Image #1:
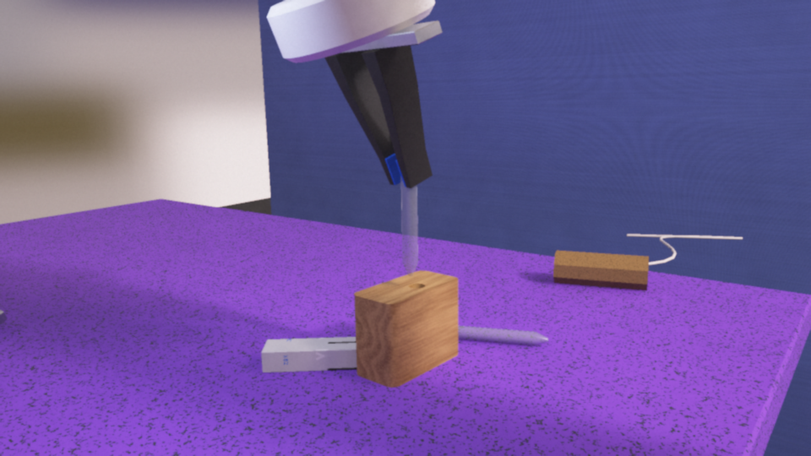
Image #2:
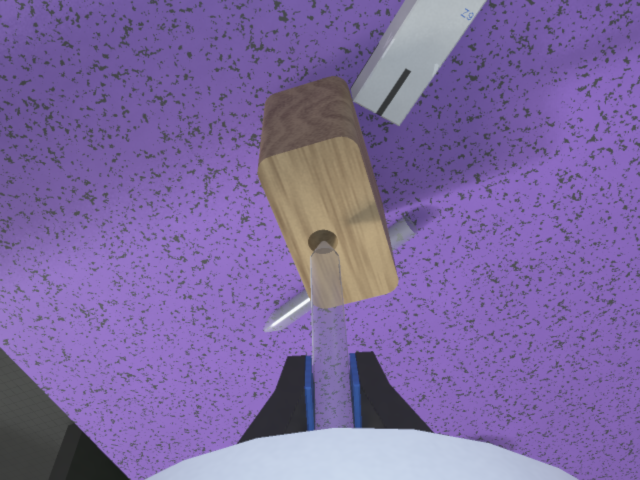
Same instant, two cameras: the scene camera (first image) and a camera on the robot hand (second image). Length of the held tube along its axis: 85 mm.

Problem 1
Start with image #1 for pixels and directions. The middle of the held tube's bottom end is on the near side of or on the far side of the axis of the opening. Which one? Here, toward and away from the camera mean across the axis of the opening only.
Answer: near side

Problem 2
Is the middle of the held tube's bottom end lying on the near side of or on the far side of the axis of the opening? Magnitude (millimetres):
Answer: near side, 2.2 mm
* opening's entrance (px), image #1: (416, 285)
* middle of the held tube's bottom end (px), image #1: (410, 275)
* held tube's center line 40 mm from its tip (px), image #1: (409, 207)
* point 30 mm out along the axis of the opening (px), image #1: (416, 235)
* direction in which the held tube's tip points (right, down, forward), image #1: [0.02, 0.98, 0.21]
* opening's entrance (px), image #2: (323, 242)
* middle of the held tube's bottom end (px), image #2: (323, 243)
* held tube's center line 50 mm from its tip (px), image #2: (330, 362)
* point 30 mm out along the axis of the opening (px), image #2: (326, 302)
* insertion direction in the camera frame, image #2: [-0.03, -0.58, 0.81]
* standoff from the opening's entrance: 6.8 mm
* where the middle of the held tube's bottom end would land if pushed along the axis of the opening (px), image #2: (323, 231)
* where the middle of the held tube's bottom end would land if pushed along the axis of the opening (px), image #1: (410, 287)

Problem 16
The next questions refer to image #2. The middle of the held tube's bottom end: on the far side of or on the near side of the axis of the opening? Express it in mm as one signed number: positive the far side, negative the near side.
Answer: -4.2

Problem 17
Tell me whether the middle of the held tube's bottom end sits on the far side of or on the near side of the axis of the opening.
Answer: near side
